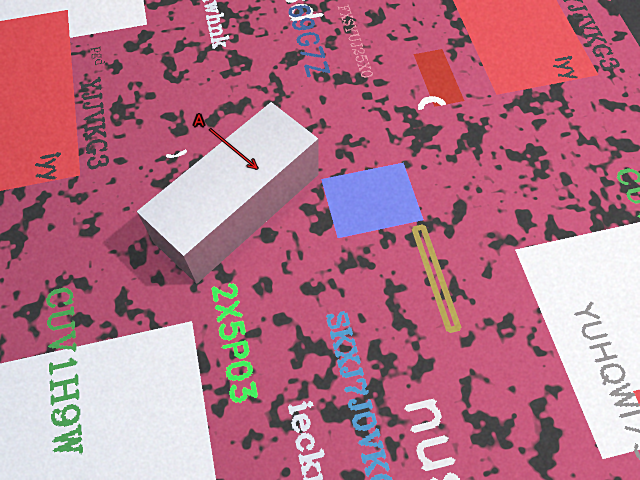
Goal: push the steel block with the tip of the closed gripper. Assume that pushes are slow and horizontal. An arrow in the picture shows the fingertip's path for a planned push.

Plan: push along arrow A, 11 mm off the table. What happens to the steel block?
It slides, and turns clockwise by about 35° (seen from above).
